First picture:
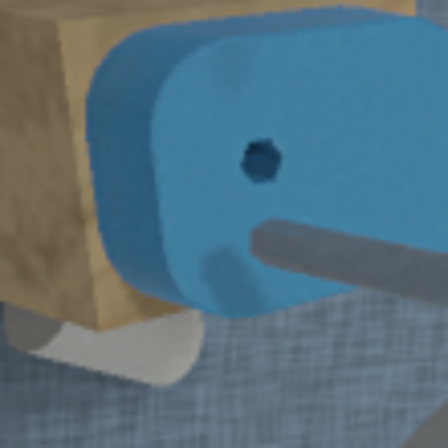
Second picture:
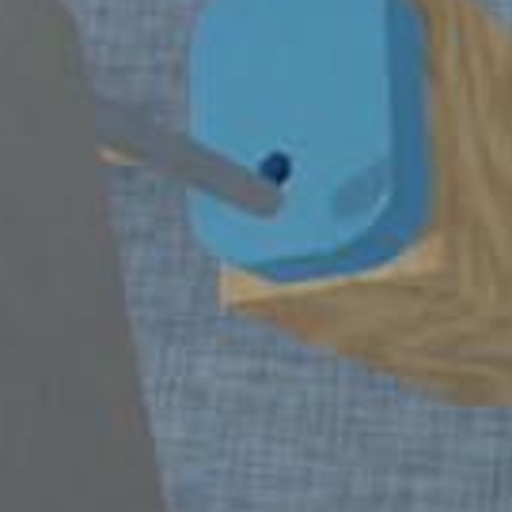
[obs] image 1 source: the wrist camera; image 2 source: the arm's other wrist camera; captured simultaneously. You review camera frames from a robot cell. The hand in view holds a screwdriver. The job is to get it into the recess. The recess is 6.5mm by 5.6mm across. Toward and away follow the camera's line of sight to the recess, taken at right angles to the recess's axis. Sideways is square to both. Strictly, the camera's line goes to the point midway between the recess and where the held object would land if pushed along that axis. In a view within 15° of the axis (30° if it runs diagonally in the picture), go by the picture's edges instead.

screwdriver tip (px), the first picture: (267, 241)
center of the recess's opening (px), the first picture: (263, 161)
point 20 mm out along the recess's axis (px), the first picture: (368, 187)
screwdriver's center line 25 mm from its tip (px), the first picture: (407, 271)
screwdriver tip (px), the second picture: (268, 201)
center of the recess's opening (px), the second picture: (274, 169)
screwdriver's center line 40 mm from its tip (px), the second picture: (107, 123)
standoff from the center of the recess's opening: 13.2 mm
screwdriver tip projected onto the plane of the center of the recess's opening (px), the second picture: (310, 224)
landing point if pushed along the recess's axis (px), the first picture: (198, 222)
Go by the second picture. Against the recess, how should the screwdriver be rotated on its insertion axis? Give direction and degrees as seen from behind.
Clockwise 16°
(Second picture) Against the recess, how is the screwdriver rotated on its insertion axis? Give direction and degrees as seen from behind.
Anticlockwise 16°
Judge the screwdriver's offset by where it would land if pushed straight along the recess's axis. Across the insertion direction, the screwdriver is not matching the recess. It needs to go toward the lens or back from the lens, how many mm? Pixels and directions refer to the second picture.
Back from the lens, 11.0 mm.
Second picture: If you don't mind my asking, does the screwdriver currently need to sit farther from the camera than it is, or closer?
farther
